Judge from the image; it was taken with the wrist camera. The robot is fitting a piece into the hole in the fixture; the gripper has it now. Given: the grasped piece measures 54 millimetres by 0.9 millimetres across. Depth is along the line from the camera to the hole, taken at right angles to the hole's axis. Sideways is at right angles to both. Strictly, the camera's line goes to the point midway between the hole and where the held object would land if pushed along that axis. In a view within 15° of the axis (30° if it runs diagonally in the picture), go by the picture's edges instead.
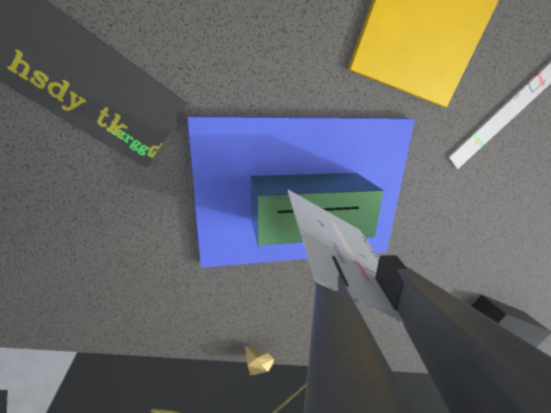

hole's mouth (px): (319, 209)
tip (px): (324, 210)
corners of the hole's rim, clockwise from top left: (277, 210), (358, 206), (358, 209), (277, 213)
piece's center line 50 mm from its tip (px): (349, 255)
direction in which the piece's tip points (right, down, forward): [-0.07, -0.39, 0.92]
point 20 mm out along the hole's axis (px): (330, 223)
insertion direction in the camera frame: [-0.19, -0.39, 0.90]
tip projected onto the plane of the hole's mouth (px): (319, 205)
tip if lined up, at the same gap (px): (324, 215)
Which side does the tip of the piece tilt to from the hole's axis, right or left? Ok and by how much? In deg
right, 5.1 deg
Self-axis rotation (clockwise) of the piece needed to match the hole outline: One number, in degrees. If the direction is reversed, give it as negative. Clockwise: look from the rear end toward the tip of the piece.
-29.8
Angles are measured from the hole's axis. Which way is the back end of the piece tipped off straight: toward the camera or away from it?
The back end is tipped toward the camera.
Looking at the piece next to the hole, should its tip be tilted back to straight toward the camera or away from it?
Its tip should be tilted back toward the camera.
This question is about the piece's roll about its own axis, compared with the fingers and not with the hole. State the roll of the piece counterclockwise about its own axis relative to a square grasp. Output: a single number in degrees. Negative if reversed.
-29.8
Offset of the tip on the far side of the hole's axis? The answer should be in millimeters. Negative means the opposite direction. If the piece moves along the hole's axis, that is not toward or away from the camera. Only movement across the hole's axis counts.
-2.5
